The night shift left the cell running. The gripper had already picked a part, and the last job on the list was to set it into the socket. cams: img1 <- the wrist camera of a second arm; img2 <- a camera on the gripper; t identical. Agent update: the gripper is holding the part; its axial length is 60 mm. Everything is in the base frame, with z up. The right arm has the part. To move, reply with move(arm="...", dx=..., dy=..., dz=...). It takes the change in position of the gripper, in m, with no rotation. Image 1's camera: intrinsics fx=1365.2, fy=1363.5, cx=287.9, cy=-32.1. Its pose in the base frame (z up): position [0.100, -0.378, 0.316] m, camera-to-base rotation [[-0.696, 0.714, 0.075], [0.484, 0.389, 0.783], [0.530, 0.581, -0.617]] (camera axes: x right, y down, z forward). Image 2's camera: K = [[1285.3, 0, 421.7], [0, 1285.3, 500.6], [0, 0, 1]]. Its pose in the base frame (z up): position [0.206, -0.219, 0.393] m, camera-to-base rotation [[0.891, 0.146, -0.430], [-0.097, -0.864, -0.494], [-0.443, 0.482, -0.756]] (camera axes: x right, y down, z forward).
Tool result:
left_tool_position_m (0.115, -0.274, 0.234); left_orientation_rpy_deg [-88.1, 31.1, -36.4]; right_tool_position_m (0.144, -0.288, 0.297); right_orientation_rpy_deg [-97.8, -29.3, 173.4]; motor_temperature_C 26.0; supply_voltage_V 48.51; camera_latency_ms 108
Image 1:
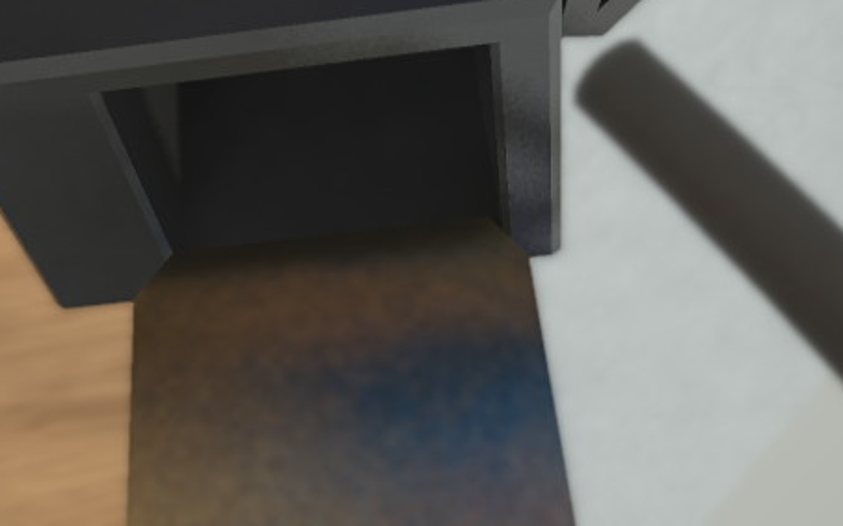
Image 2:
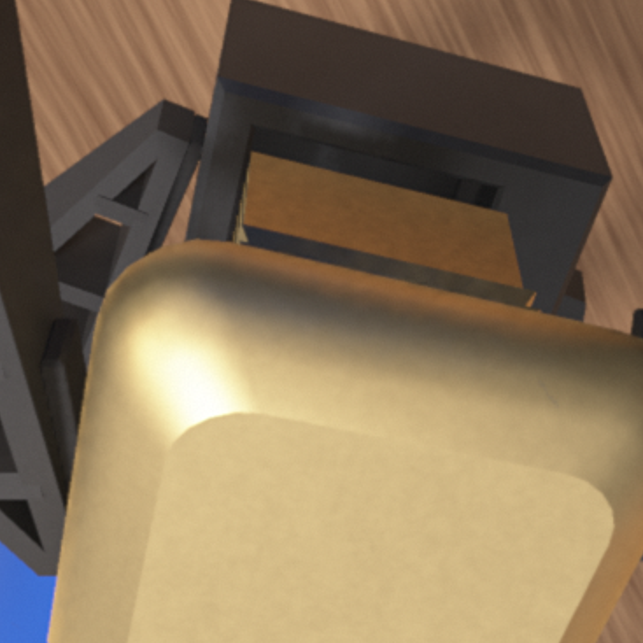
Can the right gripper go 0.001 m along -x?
move(arm="right", dx=-0.001, dy=0.000, dz=0.000)

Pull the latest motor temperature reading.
26.0 C

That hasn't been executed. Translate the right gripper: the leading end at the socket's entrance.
move(arm="right", dx=-0.006, dy=-0.003, dz=-0.009)
